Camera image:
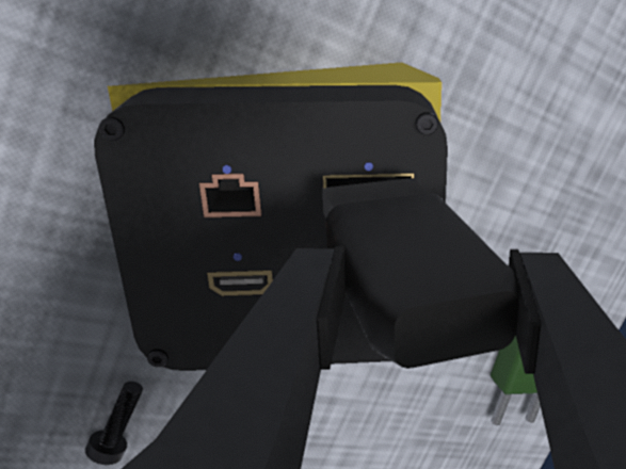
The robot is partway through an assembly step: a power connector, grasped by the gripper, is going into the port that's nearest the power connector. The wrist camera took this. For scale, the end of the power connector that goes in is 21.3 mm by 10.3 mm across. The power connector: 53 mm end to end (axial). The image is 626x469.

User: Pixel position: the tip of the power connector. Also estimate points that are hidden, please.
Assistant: (369, 203)

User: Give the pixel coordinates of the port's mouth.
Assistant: (369, 196)

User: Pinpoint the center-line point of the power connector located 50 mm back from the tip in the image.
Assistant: (451, 320)

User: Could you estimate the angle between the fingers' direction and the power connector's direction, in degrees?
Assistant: 20°

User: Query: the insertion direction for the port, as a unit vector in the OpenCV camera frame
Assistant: [-0.08, -0.43, 0.90]

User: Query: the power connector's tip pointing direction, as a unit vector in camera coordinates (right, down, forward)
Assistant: [-0.32, -0.41, 0.86]

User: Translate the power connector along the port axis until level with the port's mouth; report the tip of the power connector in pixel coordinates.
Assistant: (367, 179)

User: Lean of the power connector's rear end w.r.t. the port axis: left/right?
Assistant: right

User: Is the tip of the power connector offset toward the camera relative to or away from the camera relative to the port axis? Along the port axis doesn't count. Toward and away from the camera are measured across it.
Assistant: toward

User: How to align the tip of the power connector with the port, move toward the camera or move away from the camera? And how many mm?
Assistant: away, 4.6 mm

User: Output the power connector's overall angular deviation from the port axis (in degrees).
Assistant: 14°

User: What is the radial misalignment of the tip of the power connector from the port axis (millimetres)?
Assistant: 4.7 mm
